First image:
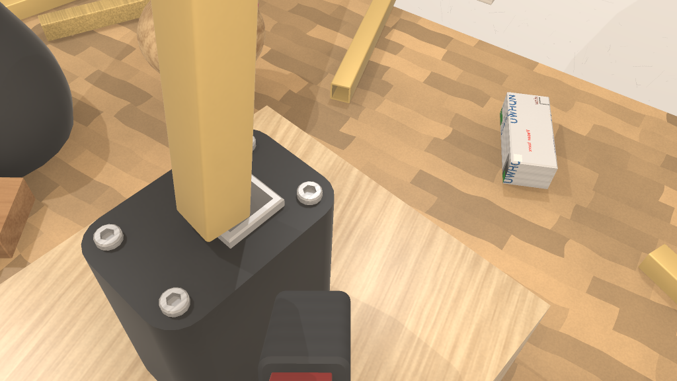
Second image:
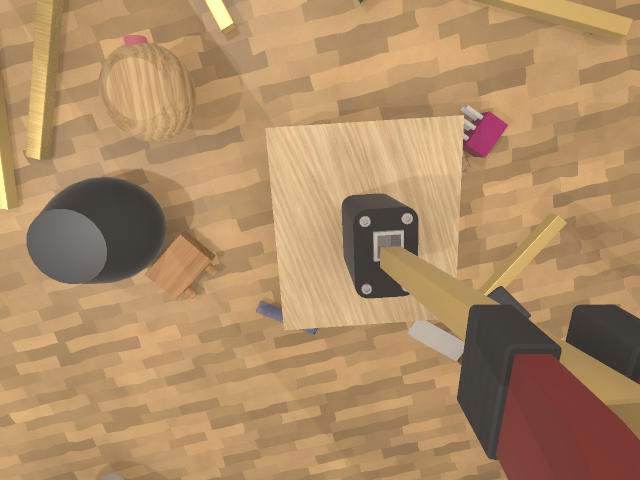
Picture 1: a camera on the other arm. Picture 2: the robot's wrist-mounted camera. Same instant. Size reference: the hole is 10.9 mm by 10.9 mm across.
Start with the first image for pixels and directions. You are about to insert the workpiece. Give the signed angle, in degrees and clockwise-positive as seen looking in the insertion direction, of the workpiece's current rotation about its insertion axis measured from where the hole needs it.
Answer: +3°
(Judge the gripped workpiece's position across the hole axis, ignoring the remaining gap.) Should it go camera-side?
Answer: No.
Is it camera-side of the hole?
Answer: Yes.
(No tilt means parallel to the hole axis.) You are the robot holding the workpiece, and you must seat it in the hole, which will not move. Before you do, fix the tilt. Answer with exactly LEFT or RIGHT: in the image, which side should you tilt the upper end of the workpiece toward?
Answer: LEFT
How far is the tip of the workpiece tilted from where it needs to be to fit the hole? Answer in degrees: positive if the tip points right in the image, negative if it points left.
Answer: -6°
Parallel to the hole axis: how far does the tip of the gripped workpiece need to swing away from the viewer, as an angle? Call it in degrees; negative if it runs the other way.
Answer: -2
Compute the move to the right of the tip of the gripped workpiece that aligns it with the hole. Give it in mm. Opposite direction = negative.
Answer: 3.9
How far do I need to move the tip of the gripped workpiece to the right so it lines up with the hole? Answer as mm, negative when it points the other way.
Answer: 3.9
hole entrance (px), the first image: [232, 199]
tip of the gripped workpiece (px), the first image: [213, 211]
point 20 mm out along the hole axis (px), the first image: [220, 125]
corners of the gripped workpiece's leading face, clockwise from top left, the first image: [175, 208], [219, 182], [251, 215], [207, 243]
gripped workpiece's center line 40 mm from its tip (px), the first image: [206, 37]
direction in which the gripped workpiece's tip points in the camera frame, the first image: [-0.15, 0.61, 0.78]
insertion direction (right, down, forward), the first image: [-0.04, 0.62, 0.78]
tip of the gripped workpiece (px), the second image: [390, 257]
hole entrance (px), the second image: [389, 246]
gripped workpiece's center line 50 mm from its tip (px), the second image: [438, 291]
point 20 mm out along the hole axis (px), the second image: [400, 259]
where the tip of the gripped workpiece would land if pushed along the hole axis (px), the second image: [390, 256]
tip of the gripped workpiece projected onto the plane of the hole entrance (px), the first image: [214, 214]
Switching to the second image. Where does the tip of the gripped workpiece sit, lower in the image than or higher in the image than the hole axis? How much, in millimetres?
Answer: lower, 4.9 mm
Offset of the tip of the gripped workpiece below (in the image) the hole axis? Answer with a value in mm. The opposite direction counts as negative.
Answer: 4.9
